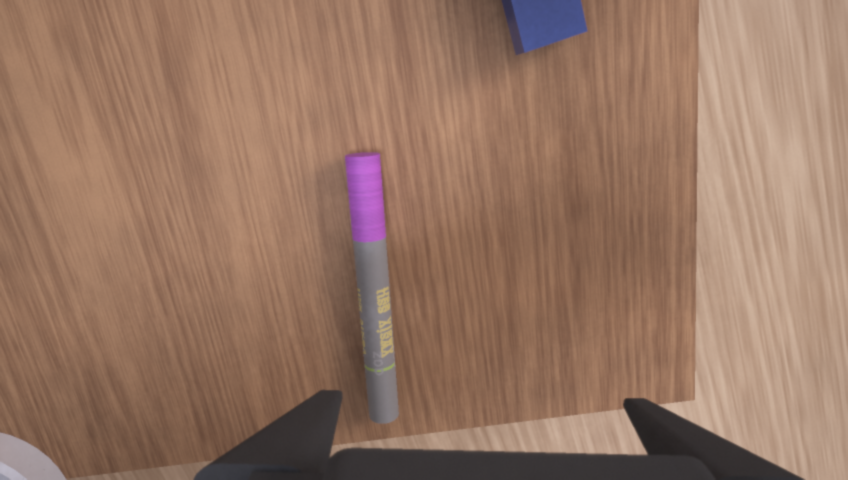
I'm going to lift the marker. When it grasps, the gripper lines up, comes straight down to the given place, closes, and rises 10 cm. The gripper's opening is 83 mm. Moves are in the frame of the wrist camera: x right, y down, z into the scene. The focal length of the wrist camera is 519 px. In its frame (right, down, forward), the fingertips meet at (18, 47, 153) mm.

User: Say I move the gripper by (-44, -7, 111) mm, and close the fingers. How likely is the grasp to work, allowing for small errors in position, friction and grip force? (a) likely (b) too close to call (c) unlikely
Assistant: a

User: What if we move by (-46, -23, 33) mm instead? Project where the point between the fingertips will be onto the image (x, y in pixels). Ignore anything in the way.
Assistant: (344, 306)

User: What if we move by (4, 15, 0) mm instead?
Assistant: (496, 449)

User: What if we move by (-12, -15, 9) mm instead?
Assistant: (440, 343)

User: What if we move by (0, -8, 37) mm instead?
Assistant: (471, 346)
